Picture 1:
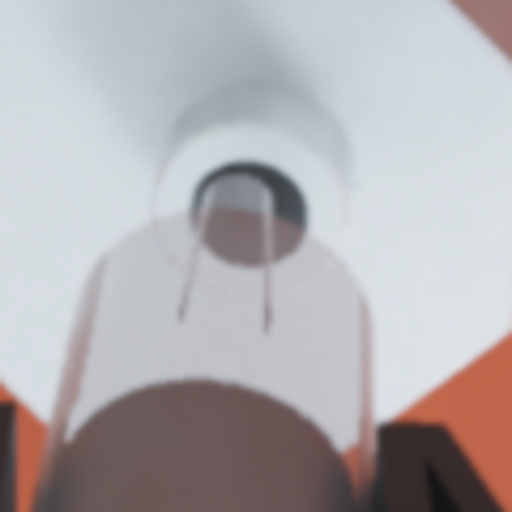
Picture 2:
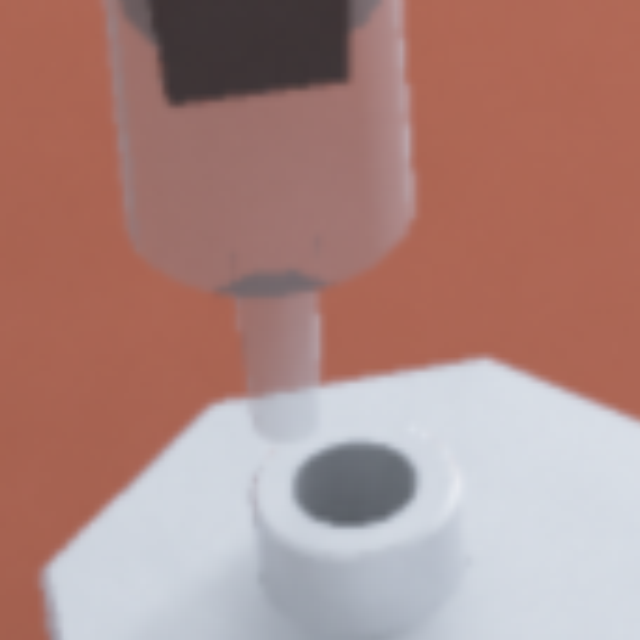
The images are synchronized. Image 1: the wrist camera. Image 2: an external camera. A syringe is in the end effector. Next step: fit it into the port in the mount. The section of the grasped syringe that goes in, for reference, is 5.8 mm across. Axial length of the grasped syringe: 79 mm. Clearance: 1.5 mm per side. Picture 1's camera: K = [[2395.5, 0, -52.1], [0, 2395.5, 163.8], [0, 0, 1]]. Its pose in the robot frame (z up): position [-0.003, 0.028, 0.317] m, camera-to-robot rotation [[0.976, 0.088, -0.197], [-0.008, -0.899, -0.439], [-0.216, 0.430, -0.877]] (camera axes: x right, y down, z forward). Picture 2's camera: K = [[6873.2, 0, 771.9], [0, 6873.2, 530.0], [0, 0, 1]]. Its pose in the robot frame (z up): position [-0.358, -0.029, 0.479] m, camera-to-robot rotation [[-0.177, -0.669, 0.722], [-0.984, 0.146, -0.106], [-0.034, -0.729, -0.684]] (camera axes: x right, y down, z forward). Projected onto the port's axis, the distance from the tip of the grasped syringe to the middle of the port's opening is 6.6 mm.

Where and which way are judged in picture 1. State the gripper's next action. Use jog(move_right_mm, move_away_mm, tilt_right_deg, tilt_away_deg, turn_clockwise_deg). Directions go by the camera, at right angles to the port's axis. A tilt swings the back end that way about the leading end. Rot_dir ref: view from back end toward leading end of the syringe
jog(0.9, 4.0, -3, -1, 0)
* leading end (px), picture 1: [238, 204]
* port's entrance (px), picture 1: [248, 214]
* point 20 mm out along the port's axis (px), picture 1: [215, 354]
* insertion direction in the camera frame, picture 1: [0.22, -0.43, 0.88]
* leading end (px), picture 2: [287, 423]
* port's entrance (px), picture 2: [354, 484]
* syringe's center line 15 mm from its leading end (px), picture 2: [272, 244]
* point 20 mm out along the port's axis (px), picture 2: [331, 260]
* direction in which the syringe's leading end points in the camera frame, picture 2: [0.02, 0.77, 0.64]
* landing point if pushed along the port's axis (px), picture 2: [295, 495]
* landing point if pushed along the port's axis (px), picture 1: [248, 162]
